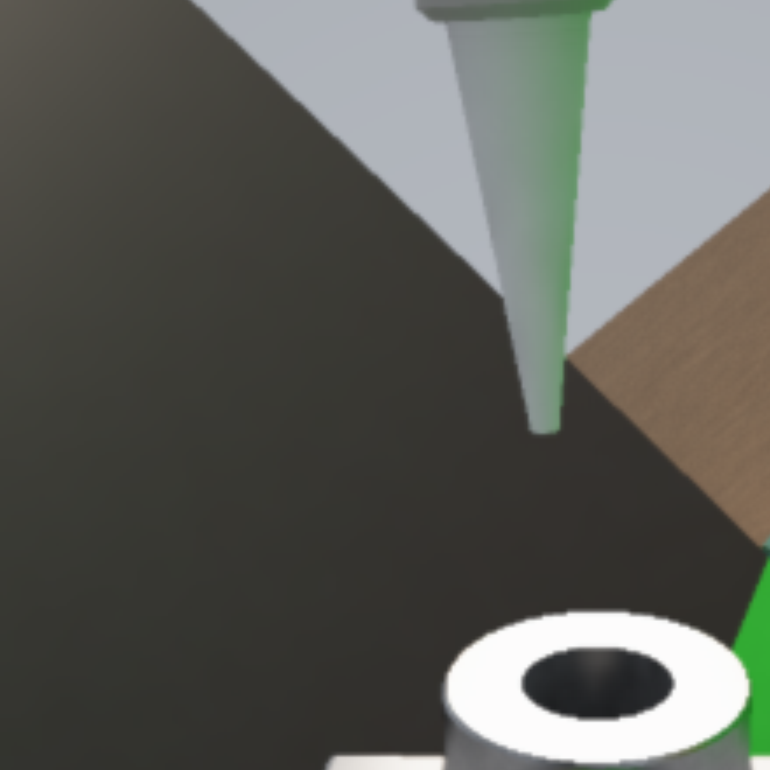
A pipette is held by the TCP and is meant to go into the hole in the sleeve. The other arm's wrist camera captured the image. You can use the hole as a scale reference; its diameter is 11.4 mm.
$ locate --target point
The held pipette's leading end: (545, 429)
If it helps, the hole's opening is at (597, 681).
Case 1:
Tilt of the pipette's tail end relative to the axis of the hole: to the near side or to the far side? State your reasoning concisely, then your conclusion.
Tip at (545, 429)
20 mm back along its center line: (526, 141)
If it were straight, that would be at (542, 145)
The difference has a component of 6.2 px to the far side
At about 3.12 px/mm, that's 6.2 / 3.12 = 2.0 mm
Its tail end leans asin(2.0 / 20) = 6° that way, so its tip points to the near side
Answer: Far side

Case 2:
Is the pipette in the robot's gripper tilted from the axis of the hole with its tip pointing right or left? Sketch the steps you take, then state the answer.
Tip at (545, 429)
20 mm back along its center line: (526, 141)
If it were straight, that would be at (542, 145)
The difference has a component of 16.8 px left
At about 15.14 px/mm, that's 16.8 / 15.14 = 1.1 mm
Its tail end leans asin(1.1 / 20) = 3° that way, so its tip points right
Answer: Right
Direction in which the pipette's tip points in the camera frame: [0.06, 0.94, 0.33]
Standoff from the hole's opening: 19.2 mm
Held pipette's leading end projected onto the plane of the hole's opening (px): (548, 672)
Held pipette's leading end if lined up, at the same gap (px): (597, 437)
